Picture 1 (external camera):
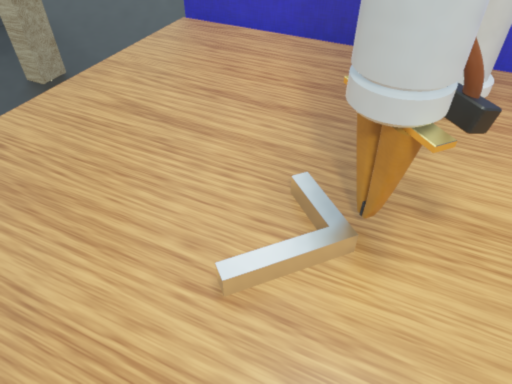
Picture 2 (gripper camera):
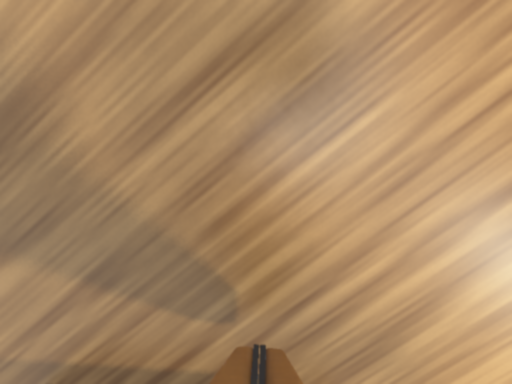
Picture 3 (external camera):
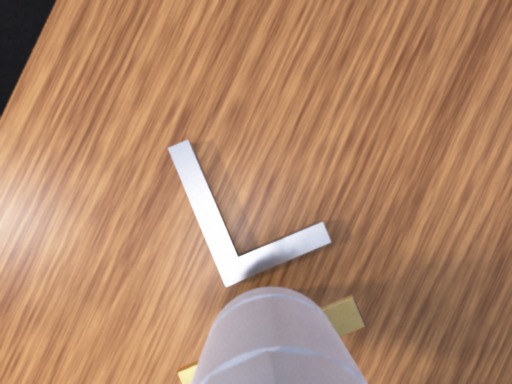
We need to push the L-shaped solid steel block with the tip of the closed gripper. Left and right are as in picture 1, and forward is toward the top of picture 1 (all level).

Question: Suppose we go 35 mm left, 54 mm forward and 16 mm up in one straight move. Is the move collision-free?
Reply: Yes
